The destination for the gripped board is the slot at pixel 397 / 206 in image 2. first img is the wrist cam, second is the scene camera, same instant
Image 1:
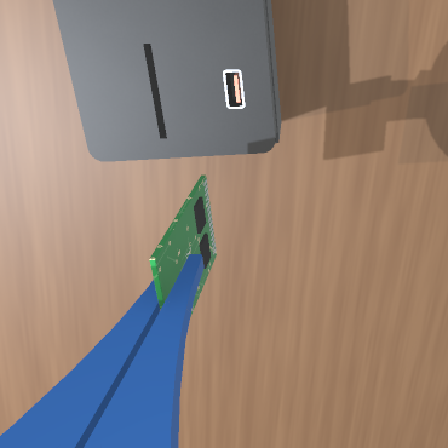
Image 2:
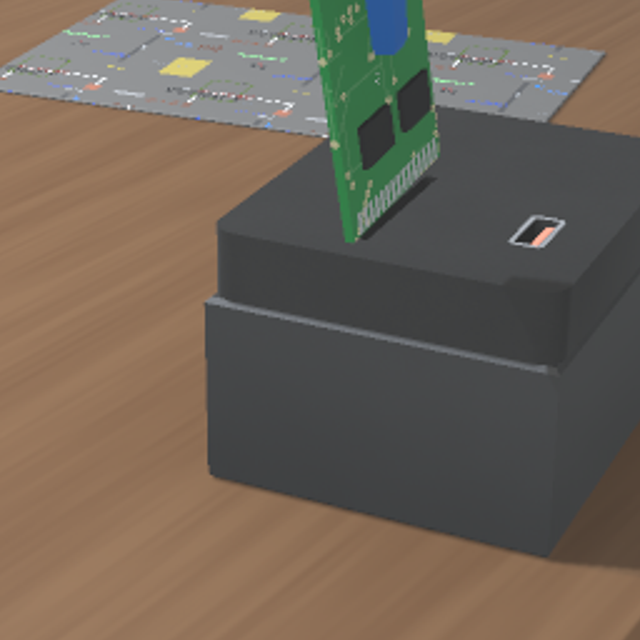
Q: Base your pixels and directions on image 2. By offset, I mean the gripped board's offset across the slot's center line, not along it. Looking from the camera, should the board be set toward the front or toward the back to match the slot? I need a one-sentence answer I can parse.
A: It should be set toward the back.
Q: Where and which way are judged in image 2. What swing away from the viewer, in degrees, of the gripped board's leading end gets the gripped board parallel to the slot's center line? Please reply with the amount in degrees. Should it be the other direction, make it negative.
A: -3
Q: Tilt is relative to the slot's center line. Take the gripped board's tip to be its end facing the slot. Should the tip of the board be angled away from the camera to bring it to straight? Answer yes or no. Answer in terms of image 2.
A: no
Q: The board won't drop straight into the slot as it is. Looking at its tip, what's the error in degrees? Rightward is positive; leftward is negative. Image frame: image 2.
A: +8°
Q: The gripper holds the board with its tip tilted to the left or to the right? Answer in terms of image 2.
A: The tip is tilted to the right.
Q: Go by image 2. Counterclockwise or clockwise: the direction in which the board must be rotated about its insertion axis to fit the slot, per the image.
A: counterclockwise
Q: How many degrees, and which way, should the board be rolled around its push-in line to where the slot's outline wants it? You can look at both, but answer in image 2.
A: 2° counterclockwise.
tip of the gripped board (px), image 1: (209, 216)
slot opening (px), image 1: (155, 92)
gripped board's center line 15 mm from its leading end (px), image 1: (198, 239)
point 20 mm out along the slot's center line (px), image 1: (139, 104)
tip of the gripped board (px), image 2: (394, 197)
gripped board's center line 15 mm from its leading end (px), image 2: (383, 112)
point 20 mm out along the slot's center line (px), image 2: (400, 104)
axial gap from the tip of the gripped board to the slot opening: 19.5 mm
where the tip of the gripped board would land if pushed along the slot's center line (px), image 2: (392, 307)
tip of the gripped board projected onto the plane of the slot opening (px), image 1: (217, 195)
